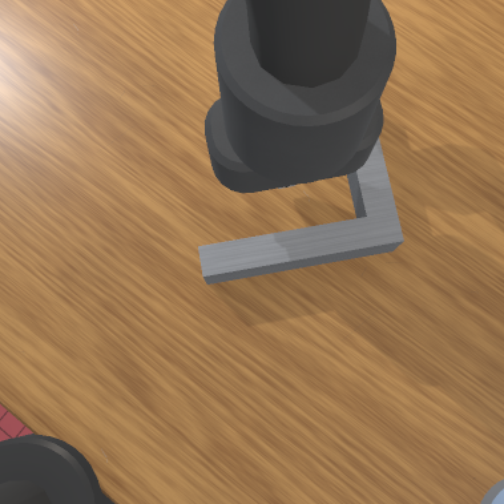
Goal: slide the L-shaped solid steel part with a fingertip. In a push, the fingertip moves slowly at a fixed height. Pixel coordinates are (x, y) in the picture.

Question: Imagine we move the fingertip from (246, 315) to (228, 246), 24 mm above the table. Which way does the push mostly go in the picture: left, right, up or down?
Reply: up

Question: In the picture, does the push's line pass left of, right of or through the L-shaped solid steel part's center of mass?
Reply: Left of it

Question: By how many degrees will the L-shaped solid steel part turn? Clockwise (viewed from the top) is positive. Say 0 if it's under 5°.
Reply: 12
